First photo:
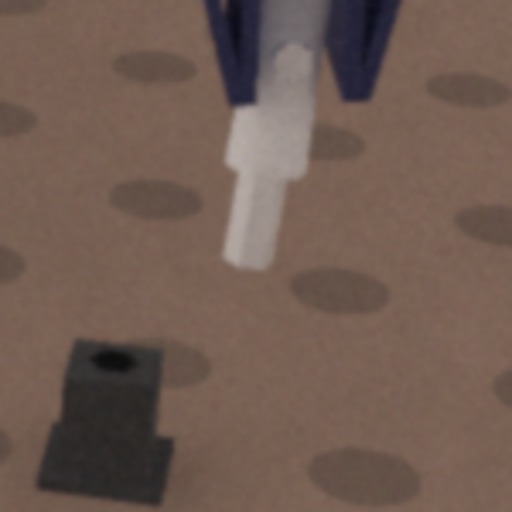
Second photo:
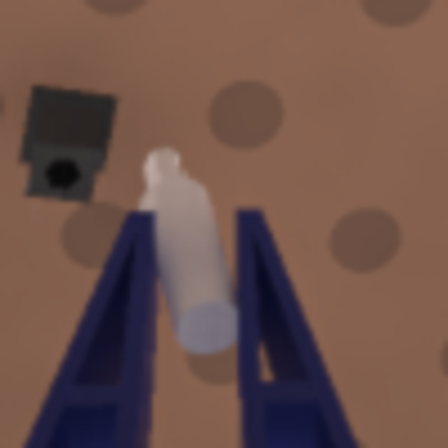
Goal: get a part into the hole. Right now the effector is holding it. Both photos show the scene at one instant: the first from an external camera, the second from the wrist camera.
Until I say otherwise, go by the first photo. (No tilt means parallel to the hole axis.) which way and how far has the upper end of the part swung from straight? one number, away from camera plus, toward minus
+6°
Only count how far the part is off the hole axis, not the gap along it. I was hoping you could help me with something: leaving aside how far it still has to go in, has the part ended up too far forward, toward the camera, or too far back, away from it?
back
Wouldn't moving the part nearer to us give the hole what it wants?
Yes
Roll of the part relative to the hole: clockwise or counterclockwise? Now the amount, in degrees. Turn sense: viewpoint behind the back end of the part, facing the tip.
Hard to tell from this view: somewhere between 7° clockwise and 25° counterclockwise. A closer look or another angle would help.
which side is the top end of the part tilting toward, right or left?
right
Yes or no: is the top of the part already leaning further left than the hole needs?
no
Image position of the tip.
(247, 261)
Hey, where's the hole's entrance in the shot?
(114, 361)
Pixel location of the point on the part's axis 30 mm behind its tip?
(293, 11)
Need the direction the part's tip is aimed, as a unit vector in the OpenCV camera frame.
[-0.14, 0.96, 0.24]
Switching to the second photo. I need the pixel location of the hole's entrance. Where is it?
(62, 174)
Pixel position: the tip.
(162, 164)
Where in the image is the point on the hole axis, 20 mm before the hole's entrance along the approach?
(52, 259)
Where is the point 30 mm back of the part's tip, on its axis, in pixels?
(197, 286)
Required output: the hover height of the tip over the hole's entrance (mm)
9.8 mm
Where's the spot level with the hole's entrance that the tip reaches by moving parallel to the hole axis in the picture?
(160, 128)
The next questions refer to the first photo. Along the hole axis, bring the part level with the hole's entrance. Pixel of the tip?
(240, 337)
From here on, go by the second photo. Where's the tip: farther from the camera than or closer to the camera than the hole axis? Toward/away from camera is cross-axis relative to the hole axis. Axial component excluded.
closer
